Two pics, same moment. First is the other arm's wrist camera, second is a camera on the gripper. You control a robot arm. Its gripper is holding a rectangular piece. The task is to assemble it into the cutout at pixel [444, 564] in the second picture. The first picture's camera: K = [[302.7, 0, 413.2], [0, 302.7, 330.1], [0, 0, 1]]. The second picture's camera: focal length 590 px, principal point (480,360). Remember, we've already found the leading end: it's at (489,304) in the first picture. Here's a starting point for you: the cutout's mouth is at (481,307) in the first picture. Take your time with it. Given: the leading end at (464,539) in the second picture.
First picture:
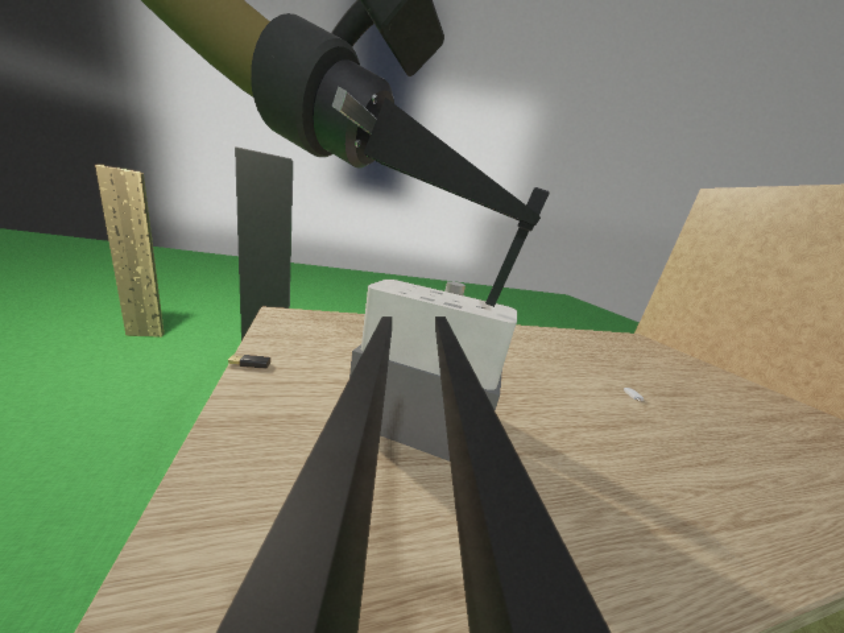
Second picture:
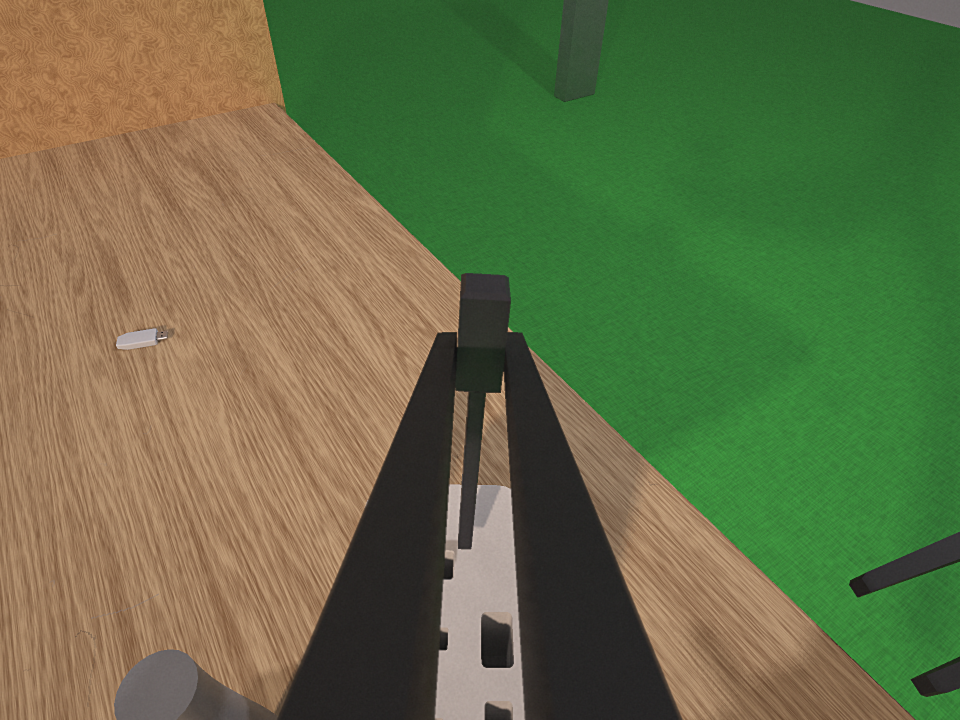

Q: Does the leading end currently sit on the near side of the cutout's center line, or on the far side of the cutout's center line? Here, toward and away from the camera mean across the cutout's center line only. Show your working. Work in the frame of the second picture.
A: The second picture: leading end at (464,539), cutout at (444,564)
The first picture: leading end at (489,304), cutout at (481,307)
Let g be the gap along the axis, d the offset away from the second picture's camera, and s the offset to the right in the second picture
s ≈ 5.9 mm
In the second picture it looks 6.4 mm out along the axis: 0.44 g + 0.9 d - 0.03 s = 6.4
In the first picture it looks 3.2 mm out along the axis: 0.97 g - 0.23 s = 3.2
Solving: g = 4.7 mm, d = 5.0 mm
Answer: far side
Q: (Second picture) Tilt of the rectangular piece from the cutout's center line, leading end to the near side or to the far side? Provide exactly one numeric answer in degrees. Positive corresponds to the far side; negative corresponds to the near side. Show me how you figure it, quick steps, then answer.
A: If it were straight, the rectangular piece would be seen about 29° from end-on
It's seen about 38° from end-on
Its upper end leans 38 - 29 = 9° to the far side, so its leading end points to the near side
Answer: -9
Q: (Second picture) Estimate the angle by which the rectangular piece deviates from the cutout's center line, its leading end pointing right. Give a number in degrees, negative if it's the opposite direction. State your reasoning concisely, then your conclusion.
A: Leading end at (464,539)
50 mm back along its center line: (475,403)
If it were straight, that would be at (464,427)
The difference has a component of 12.5 px right
At about 4.36 px/mm, that's 12.5 / 4.36 = 2.9 mm
Its upper end leans asin(2.9 / 50) = 3° that way, so its leading end points left
Answer: -3
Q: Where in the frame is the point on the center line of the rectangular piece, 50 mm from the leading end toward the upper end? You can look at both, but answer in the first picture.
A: (519,238)
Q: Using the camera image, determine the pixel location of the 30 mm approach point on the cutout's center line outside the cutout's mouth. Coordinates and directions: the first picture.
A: (491,268)
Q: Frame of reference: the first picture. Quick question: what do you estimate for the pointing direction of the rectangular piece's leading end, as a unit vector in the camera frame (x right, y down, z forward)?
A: [-0.30, 0.86, 0.42]
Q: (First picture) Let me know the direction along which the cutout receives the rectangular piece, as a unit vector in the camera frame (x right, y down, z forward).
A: [-0.17, 0.92, 0.35]
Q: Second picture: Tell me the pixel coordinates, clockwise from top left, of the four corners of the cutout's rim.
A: (436,551), (453,551), (452,578), (435,578)
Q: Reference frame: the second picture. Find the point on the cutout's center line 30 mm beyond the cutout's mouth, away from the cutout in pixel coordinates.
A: (441,507)
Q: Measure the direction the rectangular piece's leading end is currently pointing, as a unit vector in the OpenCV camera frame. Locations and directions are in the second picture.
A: [-0.07, 0.81, 0.58]
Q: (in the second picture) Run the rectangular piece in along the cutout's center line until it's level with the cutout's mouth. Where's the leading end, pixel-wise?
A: (464,547)
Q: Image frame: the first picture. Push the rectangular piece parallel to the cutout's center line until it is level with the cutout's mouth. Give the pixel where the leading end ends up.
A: (488,310)
